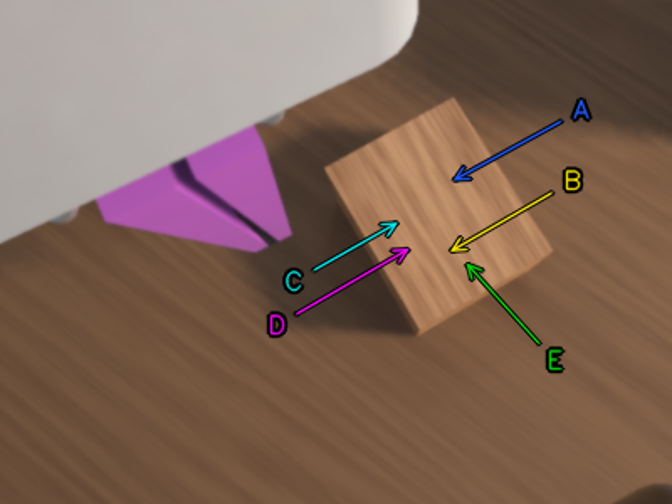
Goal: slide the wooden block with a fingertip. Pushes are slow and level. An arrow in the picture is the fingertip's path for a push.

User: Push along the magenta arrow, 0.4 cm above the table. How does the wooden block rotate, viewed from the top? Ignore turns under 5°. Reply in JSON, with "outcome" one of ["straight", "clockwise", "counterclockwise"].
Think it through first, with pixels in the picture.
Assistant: The push goes from (296, 314) to (407, 249).
In the picture, it goes mostly right.
The center of mass is at (434, 222). Projected to the push's height, it's at (432, 232).
The push's line passes through the center of mass.
Pushing right, through the center of mass, slides it with almost no turn.
Answer: {"outcome": "straight"}
